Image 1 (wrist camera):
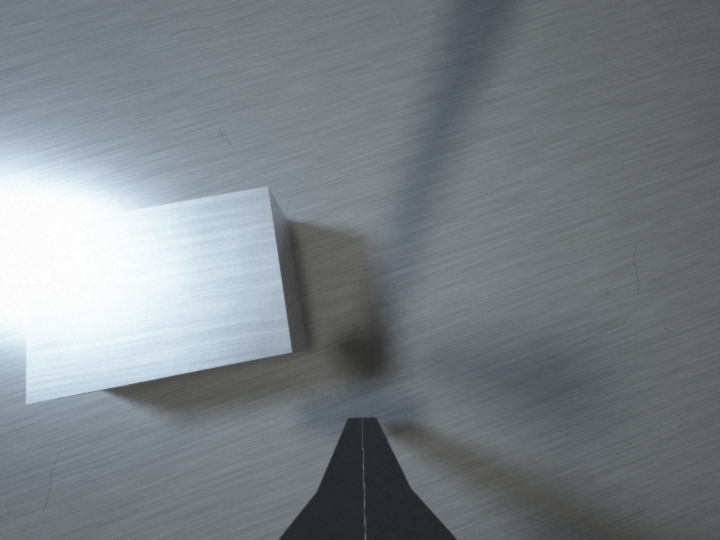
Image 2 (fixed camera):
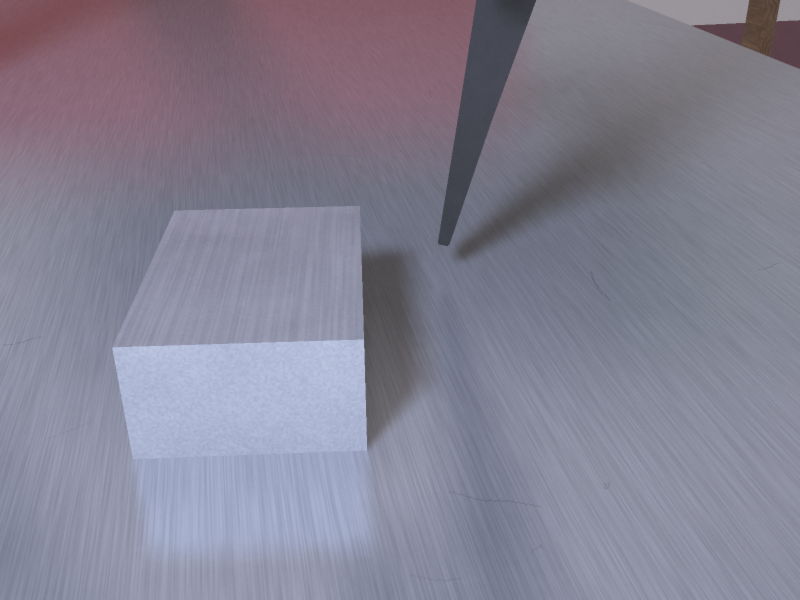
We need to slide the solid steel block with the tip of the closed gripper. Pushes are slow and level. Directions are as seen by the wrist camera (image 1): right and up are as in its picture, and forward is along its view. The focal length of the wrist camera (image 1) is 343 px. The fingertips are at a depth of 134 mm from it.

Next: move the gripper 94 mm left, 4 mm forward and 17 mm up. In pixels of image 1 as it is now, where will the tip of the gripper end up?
(127, 376)

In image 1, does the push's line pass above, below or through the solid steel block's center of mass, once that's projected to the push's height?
Below it

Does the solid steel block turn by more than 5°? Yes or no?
Yes

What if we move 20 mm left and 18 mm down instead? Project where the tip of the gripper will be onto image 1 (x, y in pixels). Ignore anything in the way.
(310, 468)
